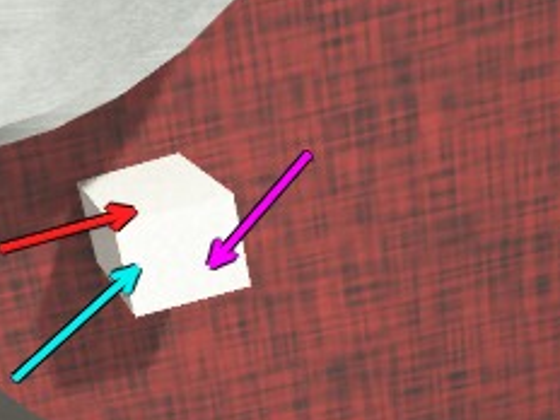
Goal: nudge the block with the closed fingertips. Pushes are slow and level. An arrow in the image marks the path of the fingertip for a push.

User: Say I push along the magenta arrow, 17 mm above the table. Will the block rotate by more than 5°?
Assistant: Yes
